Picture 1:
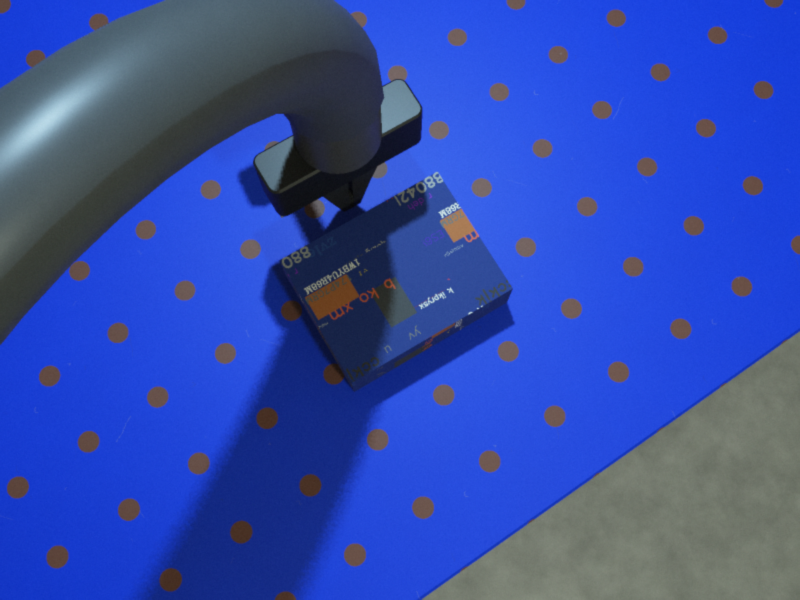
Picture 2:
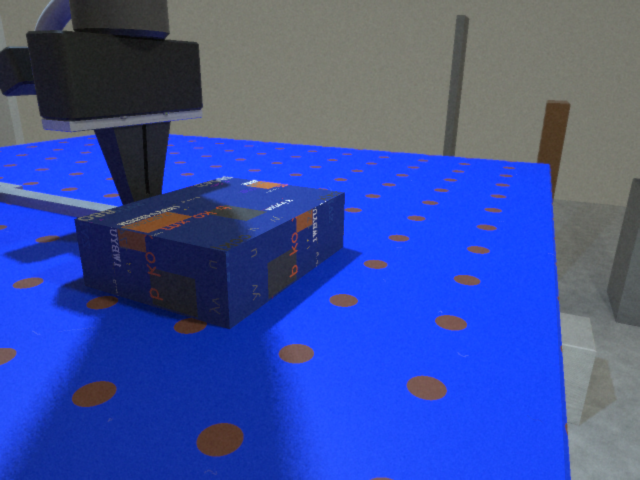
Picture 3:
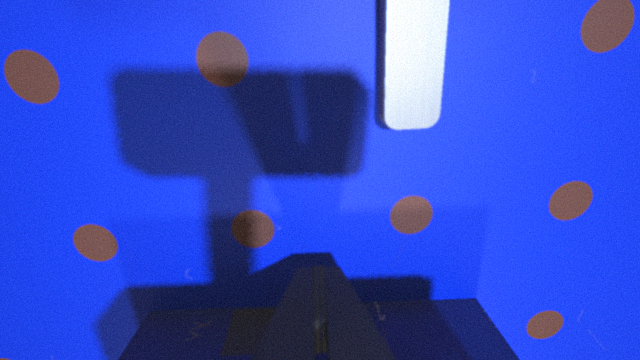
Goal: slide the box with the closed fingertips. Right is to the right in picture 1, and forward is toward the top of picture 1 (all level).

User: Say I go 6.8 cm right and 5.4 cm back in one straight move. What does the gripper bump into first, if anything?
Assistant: The box
